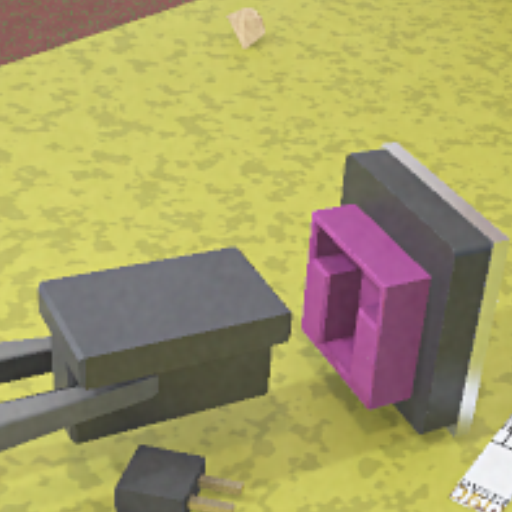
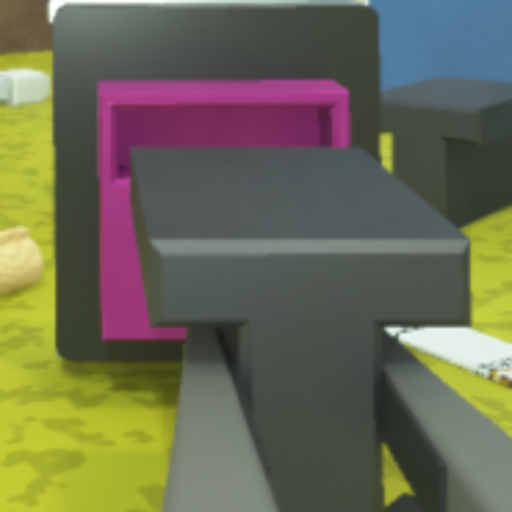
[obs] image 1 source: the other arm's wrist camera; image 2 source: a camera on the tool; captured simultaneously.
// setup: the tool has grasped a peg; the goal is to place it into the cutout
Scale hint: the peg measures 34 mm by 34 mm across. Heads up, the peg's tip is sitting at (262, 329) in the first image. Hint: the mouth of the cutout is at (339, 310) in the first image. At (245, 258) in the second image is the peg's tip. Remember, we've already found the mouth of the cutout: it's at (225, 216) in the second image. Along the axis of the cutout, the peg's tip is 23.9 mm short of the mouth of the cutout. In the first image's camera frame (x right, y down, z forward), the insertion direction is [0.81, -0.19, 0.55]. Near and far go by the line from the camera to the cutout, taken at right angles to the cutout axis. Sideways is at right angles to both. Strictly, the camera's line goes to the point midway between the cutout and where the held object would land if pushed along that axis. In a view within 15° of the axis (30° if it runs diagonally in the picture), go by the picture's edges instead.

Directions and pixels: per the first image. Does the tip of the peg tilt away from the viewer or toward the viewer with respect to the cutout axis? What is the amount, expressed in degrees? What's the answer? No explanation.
0°
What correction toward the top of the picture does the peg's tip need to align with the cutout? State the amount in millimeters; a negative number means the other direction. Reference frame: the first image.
0.4
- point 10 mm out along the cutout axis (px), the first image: (308, 317)
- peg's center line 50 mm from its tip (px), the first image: (76, 371)
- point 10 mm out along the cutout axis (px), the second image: (232, 231)
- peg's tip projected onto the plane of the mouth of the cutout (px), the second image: (225, 219)
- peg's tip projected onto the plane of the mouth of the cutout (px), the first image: (339, 311)
